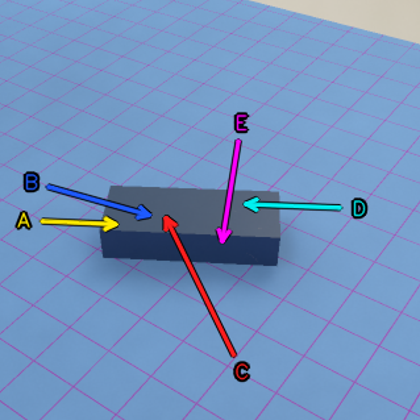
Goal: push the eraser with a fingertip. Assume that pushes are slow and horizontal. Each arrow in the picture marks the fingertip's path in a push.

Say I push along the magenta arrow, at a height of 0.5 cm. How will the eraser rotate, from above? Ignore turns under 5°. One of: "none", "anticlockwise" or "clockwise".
clockwise
